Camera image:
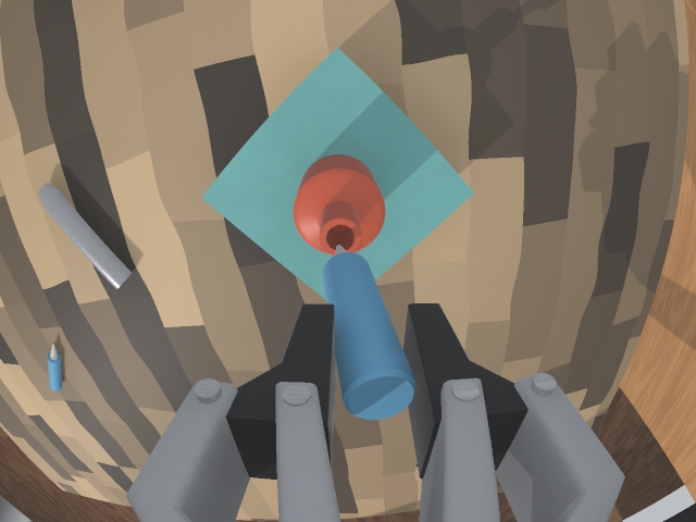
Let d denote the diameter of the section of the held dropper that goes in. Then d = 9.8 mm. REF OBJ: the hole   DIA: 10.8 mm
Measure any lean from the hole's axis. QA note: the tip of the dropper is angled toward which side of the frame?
Left
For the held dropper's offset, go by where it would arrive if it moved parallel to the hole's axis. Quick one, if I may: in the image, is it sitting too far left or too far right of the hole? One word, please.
left
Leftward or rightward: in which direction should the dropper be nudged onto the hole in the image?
Rightward
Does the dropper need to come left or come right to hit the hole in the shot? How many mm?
Right, 1 mm
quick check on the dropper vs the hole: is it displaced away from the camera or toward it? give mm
away from the camera, 3 mm
